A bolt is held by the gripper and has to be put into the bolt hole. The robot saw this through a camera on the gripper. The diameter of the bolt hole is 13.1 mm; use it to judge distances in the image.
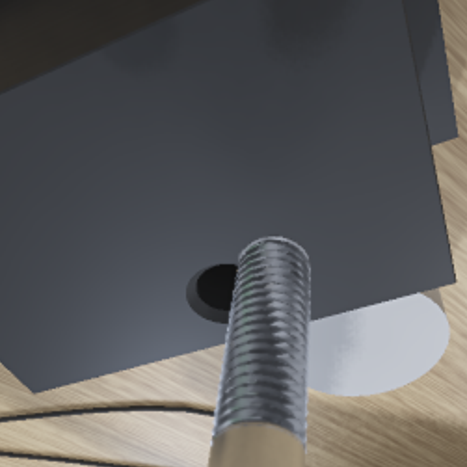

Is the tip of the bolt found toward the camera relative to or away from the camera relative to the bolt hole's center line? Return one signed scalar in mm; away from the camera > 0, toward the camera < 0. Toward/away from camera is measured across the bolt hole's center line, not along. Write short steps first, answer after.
Tip at (274, 264), bolt hole at (227, 294)
Gap along the axis ≈ 15.9 mm
Pushed straight in, it lands at (271, 203)
Its miss has a component of 90.2 px toward the camera
Scale that way ≈ 4.07 px/mm
Offset = 90.2 / 4.07 = 22.2 mm
Final answer: -22.2
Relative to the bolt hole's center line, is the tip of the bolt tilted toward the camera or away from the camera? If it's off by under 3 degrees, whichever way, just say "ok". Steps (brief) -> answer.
If it were straight, the bolt would be seen about 42° from end-on
It's seen about 38° from end-on
Its rear end leans 42 - 38 = 4° toward the camera, so its tip points away from the camera
Final answer: away
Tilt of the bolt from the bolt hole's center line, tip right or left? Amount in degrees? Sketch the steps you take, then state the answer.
Tip at (274, 264)
30 mm back along its center line: (261, 406)
If it were straight, that would be at (280, 417)
The difference has a component of 19.6 px left
At about 7.67 px/mm, that's 19.6 / 7.67 = 2.6 mm
Its rear end leans asin(2.6 / 30) = 5° that way, so its tip points right
Final answer: right, 5 degrees
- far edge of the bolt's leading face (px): (273, 291)
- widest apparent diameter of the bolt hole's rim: 64 px
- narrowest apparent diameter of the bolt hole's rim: 46 px
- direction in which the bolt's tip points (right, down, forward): [0.11, -0.73, 0.67]
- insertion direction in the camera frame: [0.02, -0.78, 0.63]
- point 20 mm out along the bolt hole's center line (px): (225, 371)
